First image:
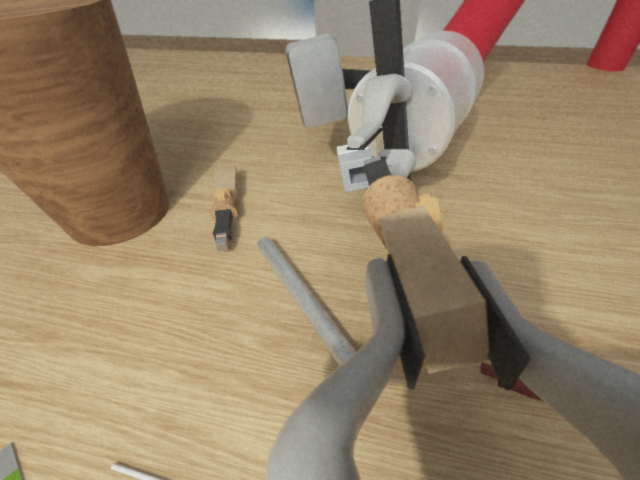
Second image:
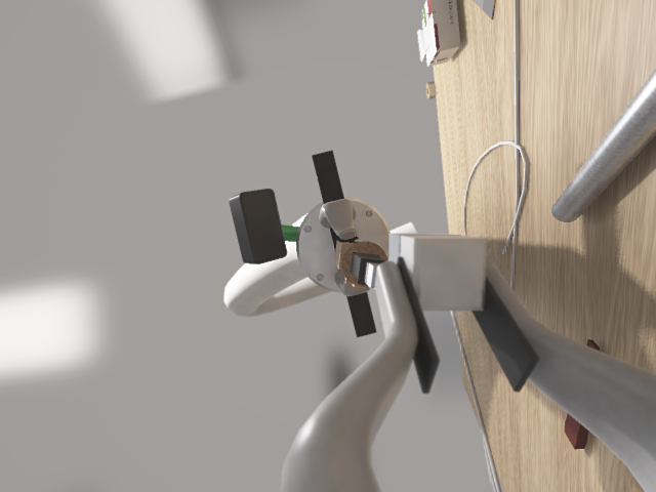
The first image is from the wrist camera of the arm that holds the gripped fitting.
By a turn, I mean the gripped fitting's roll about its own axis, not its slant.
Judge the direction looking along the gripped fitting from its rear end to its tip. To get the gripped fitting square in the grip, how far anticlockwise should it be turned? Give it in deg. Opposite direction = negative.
-21
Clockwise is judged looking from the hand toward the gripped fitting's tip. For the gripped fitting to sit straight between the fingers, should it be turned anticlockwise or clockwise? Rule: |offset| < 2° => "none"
Clockwise
